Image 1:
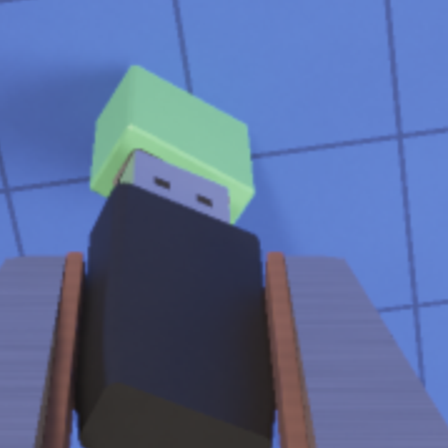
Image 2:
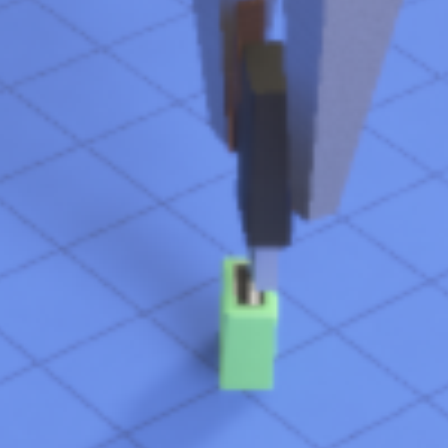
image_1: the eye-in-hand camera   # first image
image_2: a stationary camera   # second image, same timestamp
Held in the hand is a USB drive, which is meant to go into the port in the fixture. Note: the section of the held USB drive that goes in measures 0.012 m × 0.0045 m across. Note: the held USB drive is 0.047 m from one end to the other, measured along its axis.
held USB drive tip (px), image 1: (174, 183)
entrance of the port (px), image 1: (171, 191)
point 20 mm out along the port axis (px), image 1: (171, 278)
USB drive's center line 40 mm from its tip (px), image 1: (175, 394)
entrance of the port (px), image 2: (249, 285)
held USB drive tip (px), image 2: (261, 272)
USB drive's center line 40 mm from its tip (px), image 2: (267, 99)
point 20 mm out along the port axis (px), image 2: (255, 199)
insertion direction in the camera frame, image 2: [-0.04, 0.82, 0.57]
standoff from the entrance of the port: 2.3 mm
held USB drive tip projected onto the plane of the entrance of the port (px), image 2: (261, 282)
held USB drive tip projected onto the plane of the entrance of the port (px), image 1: (174, 174)
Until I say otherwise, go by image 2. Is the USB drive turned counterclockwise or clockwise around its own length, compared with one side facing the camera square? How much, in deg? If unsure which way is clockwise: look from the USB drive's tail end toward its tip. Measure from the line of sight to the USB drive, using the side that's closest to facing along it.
counterclockwise, 8 degrees
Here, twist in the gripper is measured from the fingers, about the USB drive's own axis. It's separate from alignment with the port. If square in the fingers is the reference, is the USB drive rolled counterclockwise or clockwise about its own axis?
clockwise
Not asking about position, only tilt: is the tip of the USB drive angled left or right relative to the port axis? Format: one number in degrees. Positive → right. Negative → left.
1
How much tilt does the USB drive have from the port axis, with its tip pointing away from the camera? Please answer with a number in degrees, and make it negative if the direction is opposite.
1
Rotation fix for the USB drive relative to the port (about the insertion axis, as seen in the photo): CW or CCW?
CW
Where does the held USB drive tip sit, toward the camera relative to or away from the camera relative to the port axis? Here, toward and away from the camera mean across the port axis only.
away
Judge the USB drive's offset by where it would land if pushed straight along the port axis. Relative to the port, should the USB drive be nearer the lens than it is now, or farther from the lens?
Nearer
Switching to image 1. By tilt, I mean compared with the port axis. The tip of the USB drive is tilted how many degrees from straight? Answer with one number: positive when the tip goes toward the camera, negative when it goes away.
+2°
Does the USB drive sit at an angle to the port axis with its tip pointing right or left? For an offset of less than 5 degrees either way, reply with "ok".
ok
